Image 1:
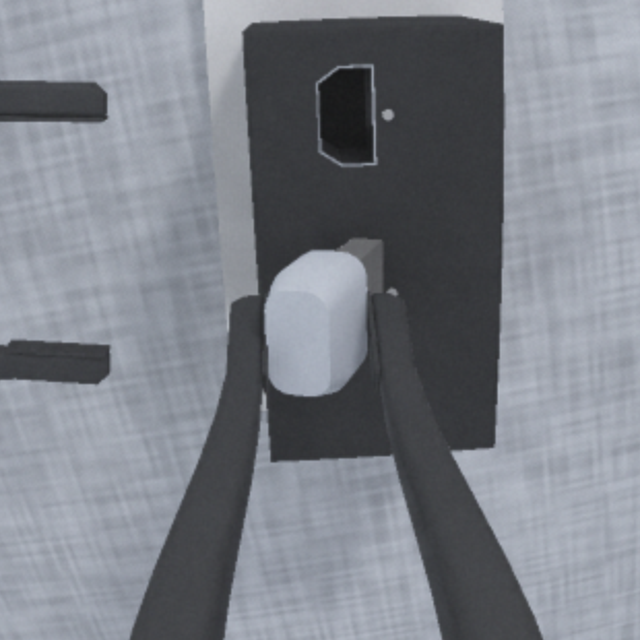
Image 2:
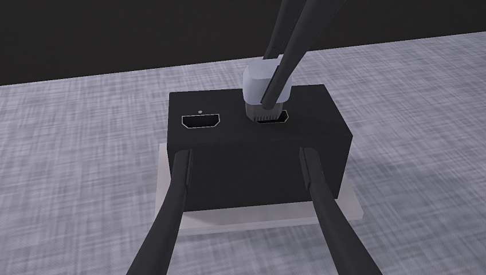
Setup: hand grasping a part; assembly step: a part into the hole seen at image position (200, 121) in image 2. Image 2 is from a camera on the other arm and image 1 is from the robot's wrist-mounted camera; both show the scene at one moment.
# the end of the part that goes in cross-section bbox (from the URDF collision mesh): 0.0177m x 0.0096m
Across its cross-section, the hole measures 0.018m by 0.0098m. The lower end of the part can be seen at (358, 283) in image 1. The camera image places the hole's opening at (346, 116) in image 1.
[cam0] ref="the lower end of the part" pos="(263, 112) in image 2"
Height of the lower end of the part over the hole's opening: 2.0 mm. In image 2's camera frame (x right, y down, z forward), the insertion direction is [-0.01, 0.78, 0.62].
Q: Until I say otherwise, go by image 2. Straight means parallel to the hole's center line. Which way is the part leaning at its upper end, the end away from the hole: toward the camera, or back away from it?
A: Toward the camera

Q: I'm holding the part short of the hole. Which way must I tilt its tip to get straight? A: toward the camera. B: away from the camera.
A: A

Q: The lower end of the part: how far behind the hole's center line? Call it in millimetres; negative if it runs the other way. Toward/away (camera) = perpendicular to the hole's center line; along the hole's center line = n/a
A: 4.4

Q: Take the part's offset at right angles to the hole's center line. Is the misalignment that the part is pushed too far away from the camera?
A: Yes
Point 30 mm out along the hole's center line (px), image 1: (359, 145)
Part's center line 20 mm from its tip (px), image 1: (325, 316)
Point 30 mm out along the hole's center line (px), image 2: (197, 67)
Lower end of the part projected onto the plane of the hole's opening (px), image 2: (263, 116)
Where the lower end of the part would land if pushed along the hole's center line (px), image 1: (358, 279)

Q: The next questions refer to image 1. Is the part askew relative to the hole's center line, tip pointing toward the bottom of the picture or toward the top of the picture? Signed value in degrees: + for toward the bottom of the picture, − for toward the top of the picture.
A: 2

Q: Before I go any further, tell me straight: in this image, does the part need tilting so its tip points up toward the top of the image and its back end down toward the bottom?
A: Yes

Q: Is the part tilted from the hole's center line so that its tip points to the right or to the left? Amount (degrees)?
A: 21° right
